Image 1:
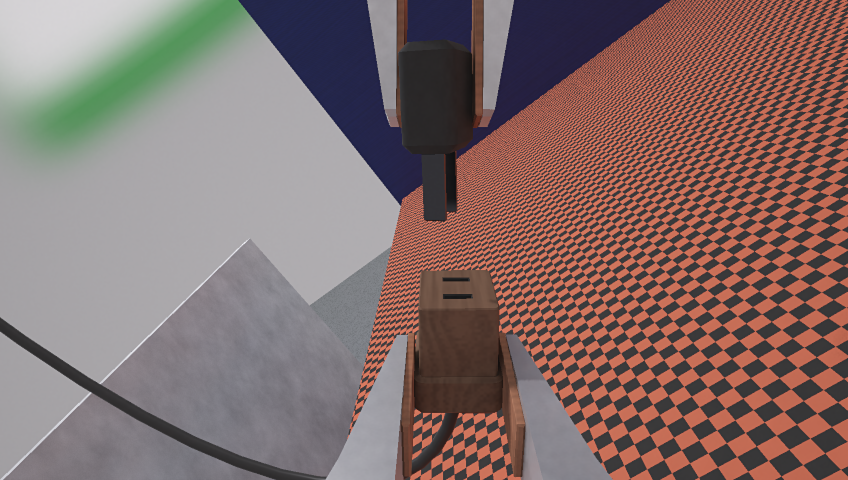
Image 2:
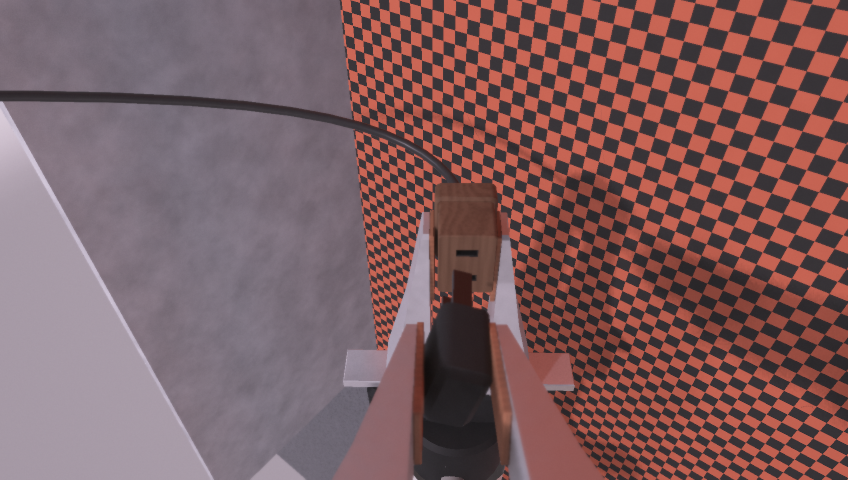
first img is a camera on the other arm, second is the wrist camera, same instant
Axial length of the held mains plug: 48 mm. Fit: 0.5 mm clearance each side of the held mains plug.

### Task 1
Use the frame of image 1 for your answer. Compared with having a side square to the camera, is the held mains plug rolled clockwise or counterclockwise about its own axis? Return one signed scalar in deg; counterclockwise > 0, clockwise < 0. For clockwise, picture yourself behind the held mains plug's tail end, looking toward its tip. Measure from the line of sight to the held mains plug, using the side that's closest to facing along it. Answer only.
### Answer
-16

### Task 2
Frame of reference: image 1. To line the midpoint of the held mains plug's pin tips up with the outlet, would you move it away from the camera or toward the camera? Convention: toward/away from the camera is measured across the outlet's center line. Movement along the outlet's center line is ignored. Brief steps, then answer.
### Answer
Image 1: tip at (441, 216), outlet at (456, 287)
Image 2: tip at (456, 285), outlet at (466, 265)
Let g be the gap along the axis, d the offset away from image 1's camera, and s the offset to the right in image 1
s ≈ -4.5 mm
In image 1 it looks 20.6 mm out along the axis: 0.93 g + 0.38 d + 0.01 s = 20.6
In image 2 it looks 6.6 mm out along the axis: 0.7 g - 0.71 d + 0.06 s = 6.6
Solving: g = 18.6 mm, d = 8.7 mm
Answer: toward

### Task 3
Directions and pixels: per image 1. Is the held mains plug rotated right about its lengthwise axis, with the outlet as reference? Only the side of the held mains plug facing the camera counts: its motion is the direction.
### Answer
no

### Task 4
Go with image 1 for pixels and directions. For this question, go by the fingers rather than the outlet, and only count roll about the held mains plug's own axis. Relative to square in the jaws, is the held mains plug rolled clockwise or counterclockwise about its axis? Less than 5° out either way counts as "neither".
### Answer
clockwise

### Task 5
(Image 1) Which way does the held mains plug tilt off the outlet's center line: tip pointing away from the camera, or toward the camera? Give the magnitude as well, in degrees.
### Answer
toward, 3°

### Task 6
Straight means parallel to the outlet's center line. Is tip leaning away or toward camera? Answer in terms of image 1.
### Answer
toward

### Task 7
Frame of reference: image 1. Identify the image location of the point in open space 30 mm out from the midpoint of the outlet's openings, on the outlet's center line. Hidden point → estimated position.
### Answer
(457, 184)

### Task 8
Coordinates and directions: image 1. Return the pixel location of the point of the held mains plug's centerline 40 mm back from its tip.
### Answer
(437, 72)

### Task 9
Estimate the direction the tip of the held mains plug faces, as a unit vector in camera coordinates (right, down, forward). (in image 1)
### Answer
[0.04, 0.97, 0.25]

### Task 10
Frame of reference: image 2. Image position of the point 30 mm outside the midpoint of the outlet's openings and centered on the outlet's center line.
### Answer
(468, 328)

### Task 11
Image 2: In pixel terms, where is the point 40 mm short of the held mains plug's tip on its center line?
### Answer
(454, 381)

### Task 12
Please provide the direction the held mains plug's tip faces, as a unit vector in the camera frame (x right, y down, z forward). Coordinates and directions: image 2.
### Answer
[0.06, -0.62, 0.78]

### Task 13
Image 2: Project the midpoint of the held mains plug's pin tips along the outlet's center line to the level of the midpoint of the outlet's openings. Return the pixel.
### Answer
(455, 248)

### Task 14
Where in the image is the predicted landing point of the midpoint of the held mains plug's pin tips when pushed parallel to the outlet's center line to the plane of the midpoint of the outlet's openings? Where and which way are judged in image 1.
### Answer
(441, 276)
